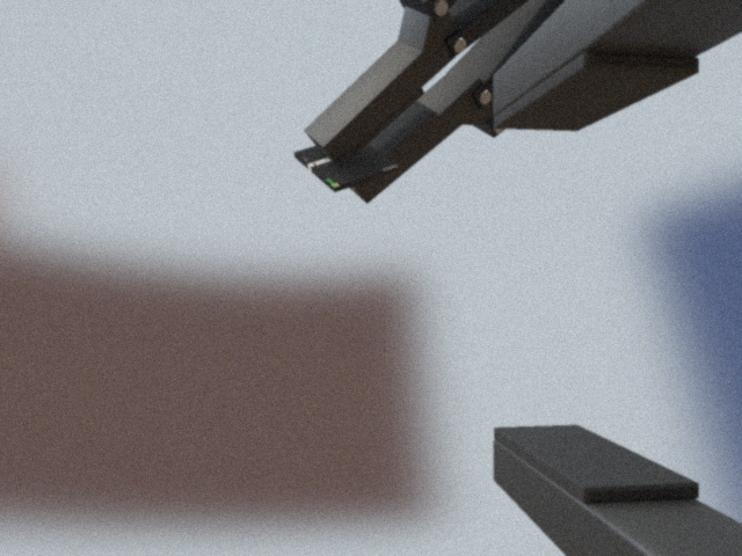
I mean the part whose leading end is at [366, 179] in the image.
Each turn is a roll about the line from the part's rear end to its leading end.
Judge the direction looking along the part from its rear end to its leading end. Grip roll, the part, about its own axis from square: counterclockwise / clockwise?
Counterclockwise

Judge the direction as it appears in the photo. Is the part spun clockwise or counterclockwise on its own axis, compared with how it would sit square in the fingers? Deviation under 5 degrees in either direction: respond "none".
Clockwise

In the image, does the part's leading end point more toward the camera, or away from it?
Toward
